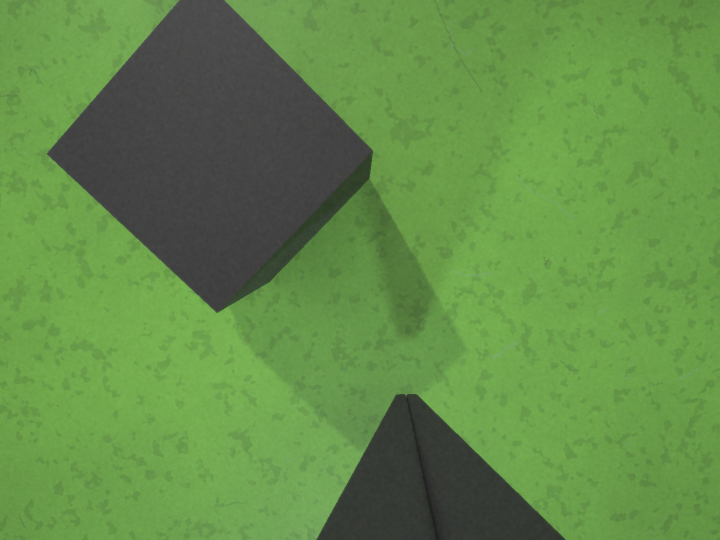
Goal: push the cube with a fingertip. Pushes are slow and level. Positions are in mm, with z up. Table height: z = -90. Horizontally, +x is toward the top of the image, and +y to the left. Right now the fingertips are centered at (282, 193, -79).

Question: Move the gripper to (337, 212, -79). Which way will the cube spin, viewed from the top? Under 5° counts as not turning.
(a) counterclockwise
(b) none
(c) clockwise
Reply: a

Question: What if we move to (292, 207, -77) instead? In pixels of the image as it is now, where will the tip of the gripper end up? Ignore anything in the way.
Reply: (349, 369)

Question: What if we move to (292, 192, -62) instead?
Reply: (422, 393)
